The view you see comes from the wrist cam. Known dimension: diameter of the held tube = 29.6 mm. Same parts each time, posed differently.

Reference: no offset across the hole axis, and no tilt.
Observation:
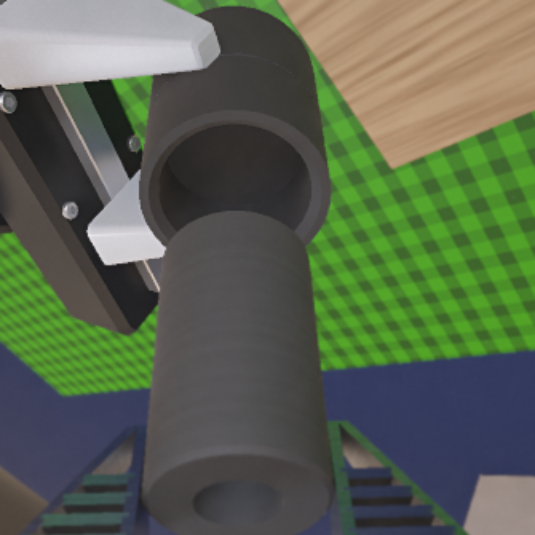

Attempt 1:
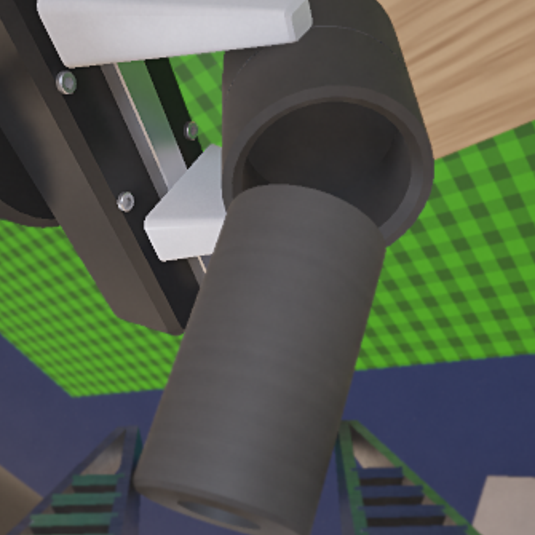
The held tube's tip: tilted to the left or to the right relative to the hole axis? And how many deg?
Right, 21°

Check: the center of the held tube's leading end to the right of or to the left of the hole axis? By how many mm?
Left, 5.2 mm

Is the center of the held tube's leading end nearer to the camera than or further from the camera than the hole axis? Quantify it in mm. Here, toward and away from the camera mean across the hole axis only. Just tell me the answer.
Nearer, 3.0 mm

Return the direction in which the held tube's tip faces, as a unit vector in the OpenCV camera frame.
[0.29, -0.91, 0.29]

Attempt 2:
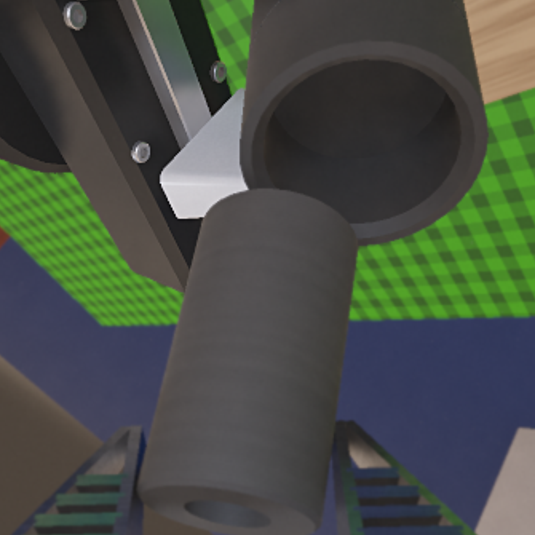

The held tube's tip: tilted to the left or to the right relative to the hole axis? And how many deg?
Right, 7°

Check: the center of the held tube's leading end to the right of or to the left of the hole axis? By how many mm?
Left, 14.5 mm

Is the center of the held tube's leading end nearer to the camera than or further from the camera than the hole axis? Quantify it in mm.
Further, 14.0 mm

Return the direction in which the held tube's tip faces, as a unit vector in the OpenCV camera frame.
[0.17, -0.90, 0.40]

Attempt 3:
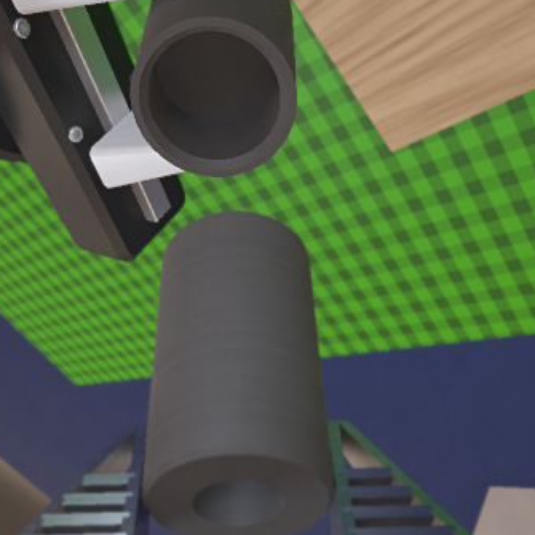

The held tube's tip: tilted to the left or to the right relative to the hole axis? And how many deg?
Left, 2°

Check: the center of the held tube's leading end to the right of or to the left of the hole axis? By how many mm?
Right, 7.5 mm

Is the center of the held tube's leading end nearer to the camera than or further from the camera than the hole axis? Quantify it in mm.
Further, 1.3 mm

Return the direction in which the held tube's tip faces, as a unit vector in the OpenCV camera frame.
[-0.02, -0.79, 0.62]

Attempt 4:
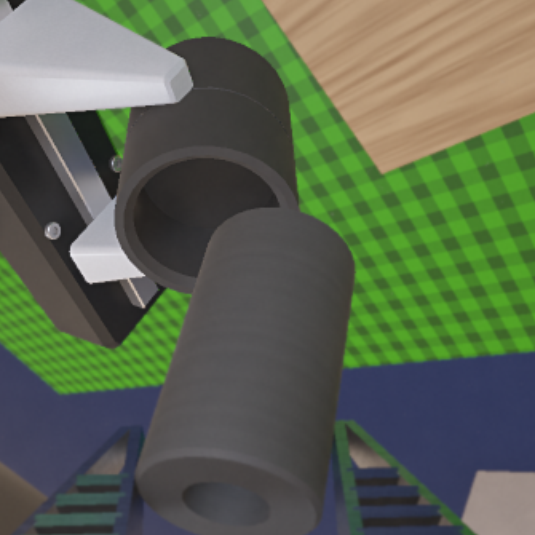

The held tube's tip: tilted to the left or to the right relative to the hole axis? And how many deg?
Right, 12°

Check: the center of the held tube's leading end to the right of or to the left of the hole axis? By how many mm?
Right, 15.0 mm

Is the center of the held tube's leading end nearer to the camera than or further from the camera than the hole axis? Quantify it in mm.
Nearer, 8.8 mm

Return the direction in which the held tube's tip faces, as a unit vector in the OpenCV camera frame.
[0.18, -0.80, 0.57]

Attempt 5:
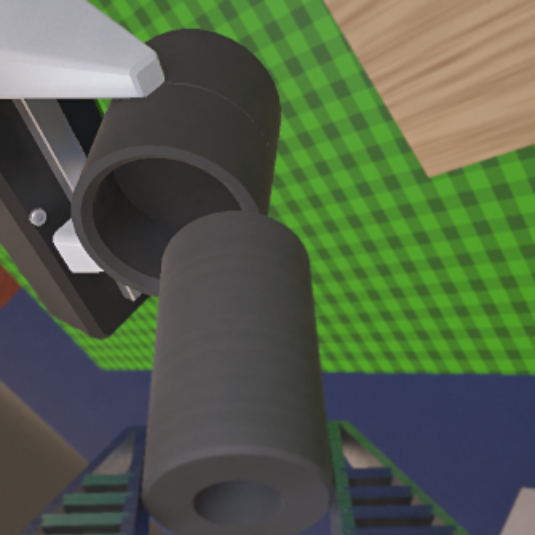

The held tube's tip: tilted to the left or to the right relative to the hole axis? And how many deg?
Left, 7°

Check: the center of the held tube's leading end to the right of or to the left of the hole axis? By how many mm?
Right, 15.5 mm

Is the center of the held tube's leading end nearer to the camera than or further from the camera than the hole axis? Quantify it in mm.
Nearer, 6.9 mm

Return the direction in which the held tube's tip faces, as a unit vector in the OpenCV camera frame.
[-0.02, -0.79, 0.62]
